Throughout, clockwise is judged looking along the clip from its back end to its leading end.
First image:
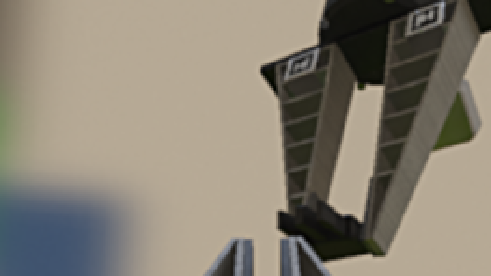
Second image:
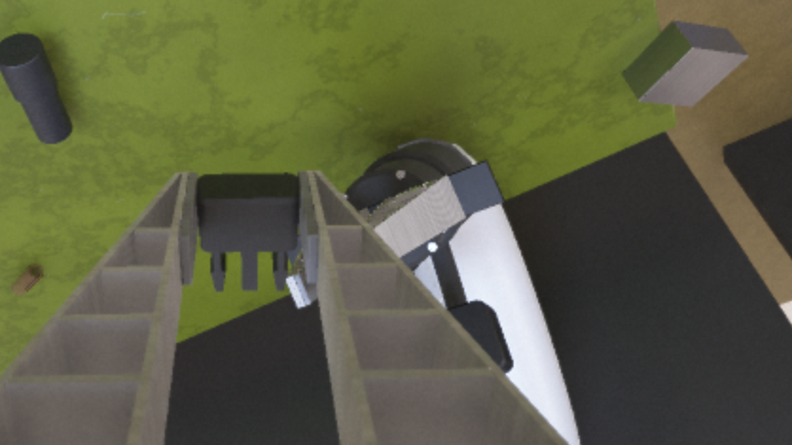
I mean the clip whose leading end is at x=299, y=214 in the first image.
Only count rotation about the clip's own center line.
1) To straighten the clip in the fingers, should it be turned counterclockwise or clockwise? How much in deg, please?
0°
